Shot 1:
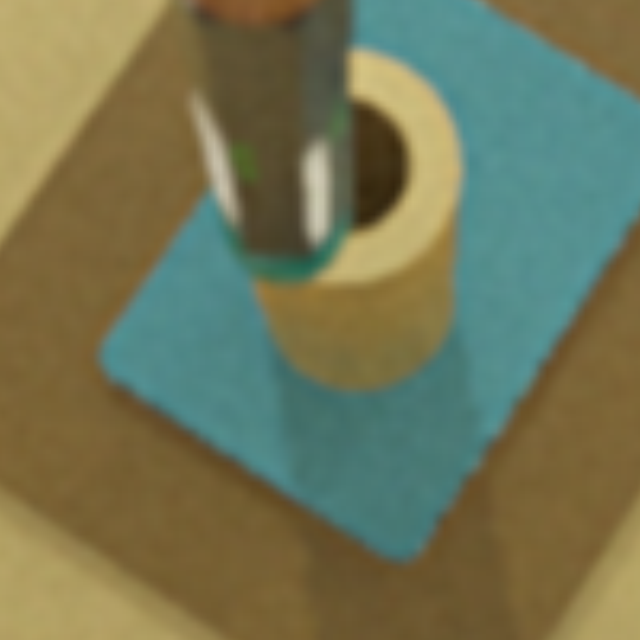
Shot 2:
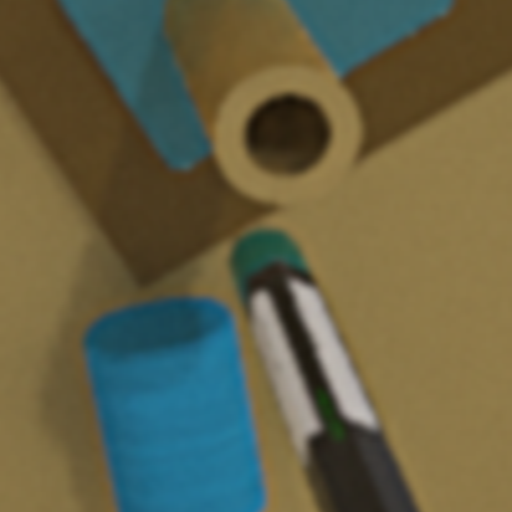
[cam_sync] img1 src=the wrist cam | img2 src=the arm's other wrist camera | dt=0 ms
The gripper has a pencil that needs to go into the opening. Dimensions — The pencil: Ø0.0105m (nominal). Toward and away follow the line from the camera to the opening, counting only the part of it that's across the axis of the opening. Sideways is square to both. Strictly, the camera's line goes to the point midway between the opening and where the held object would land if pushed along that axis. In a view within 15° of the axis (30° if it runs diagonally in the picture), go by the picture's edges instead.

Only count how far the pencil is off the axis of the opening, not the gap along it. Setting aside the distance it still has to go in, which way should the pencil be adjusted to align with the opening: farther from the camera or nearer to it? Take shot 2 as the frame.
Nearer

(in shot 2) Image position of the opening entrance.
(287, 135)

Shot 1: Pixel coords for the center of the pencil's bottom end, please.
(286, 225)

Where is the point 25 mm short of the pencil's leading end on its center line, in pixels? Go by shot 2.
(299, 343)

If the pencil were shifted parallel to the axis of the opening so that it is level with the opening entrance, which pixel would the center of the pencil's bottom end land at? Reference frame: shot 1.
(301, 284)

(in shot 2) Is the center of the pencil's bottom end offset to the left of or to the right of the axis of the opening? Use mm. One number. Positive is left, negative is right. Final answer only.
+10.9

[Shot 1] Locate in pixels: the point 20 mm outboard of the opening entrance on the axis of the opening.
(331, 111)

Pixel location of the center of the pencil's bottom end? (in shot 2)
(263, 258)

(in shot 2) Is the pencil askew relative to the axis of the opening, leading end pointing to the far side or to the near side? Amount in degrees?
3 deg to the near side

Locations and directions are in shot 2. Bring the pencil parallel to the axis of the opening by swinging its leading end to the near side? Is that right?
no

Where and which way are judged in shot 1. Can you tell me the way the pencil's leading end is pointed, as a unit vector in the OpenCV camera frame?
[-0.03, 0.31, 0.95]

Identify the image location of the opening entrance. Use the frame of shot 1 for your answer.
(339, 165)

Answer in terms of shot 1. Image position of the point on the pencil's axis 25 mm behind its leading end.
(280, 167)

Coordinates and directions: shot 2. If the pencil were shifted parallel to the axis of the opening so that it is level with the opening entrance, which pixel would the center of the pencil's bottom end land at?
(234, 190)

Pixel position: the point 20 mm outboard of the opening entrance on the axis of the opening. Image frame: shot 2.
(312, 181)
